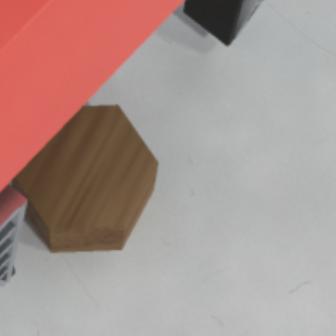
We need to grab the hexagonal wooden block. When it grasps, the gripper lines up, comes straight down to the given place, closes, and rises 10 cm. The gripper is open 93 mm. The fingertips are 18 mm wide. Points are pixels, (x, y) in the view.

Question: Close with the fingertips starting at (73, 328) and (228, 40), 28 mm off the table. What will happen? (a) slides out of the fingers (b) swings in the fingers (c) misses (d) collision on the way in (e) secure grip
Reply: c
